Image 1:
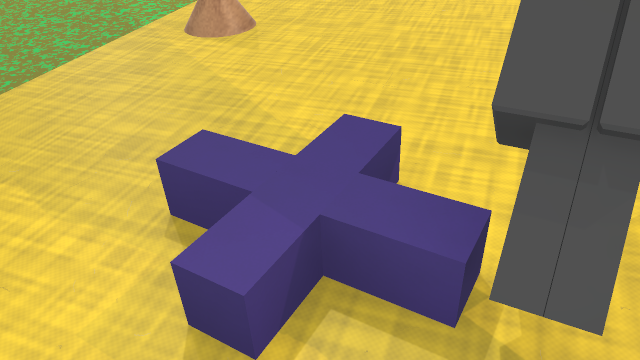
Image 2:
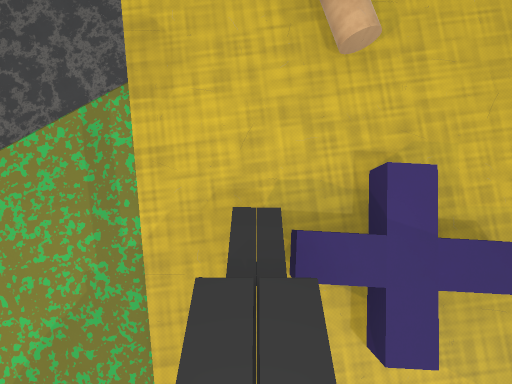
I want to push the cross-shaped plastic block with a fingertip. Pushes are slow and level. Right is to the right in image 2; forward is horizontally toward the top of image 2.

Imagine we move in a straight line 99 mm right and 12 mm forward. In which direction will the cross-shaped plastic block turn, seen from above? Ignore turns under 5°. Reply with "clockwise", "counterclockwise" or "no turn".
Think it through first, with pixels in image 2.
The push goes from [256, 223] to [443, 199].
In image 2, it goes mostly right.
The center of mass is at [400, 259]. Projected to the push's height, it's at [406, 261].
The push's line passes above the center of mass.
Pushing right, above the center of mass, turns it clockwise.
Answer: clockwise
